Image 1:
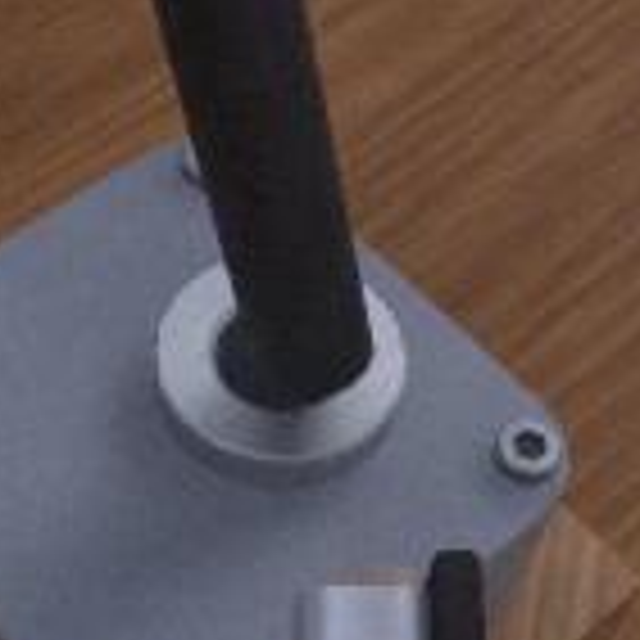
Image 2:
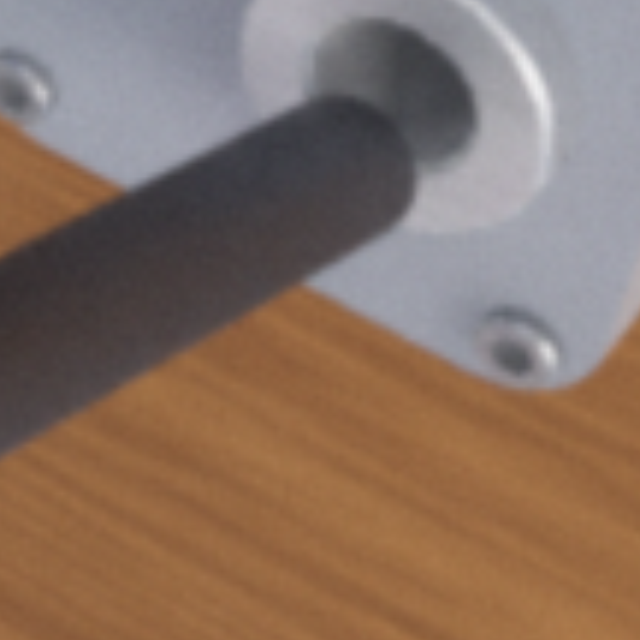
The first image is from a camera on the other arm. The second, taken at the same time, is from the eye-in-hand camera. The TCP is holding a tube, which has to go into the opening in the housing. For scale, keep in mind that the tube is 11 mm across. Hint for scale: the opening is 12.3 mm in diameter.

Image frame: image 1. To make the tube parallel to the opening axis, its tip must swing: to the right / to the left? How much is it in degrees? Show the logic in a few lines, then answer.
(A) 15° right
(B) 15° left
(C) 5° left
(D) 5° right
Tip at (313, 354)
30 mm back along its center line: (252, 99)
If it were straight, that would be at (349, 131)
The difference has a component of 101.1 px to the left
At about 13.09 px/mm, that's 101.1 / 13.09 = 7.7 mm
Its rear end leans asin(7.7 / 30) = 15° that way, so its tip points to the right
Final answer: B

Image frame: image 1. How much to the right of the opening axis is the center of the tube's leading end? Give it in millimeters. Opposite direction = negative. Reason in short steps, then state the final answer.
Tip at (313, 354), opening at (280, 351)
Gap along the axis ≈ 4.3 mm
Pushed straight in, it lands at (308, 380)
Its miss has a component of 31.9 px to the right
Scale that way ≈ 10.89 px/mm
Offset = 31.9 / 10.89 = 2.9 mm
Final answer: 2.9

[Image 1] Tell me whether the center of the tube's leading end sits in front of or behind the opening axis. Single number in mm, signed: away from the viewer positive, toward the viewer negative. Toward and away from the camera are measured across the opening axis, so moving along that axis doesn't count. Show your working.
Image 1: tip at (313, 354), opening at (280, 351)
Image 2: tip at (345, 166), opening at (387, 96)
Let g be the gap along the axis, d the offset away from image 1's camera, and s the offset to the right in image 1
s ≈ 2.9 mm
In image 1 it looks 0.2 mm out along the axis: 0.58 g + 0.82 d - 0.01 s = 0.2
In image 2 it looks 5.7 mm out along the axis: 0.7 g - 0.63 d + 0.35 s = 5.7
Solving: g = 4.2 mm, d = -2.7 mm
Final answer: -2.7

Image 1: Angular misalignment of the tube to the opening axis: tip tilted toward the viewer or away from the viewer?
toward
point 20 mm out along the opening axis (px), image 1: (299, 215)
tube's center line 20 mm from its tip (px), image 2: (193, 249)
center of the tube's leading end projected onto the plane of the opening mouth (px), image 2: (374, 135)
